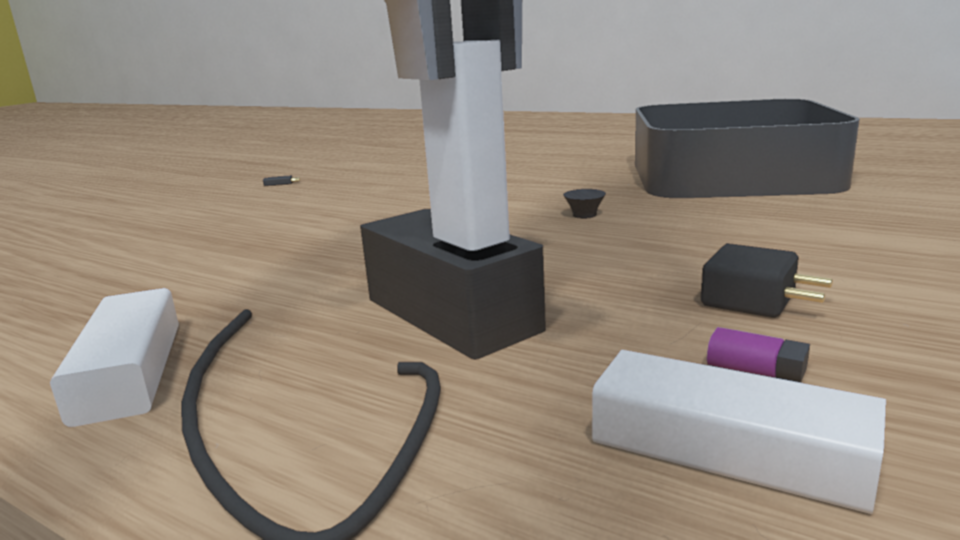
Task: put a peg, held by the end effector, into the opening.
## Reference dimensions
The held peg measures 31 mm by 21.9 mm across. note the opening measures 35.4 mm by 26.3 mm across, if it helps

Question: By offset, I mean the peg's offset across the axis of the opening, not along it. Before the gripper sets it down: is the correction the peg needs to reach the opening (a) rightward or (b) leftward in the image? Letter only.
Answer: a
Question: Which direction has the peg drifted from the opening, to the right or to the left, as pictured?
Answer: It has drifted to the left.
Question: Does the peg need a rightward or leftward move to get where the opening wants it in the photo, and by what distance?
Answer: Rightward, 1 mm
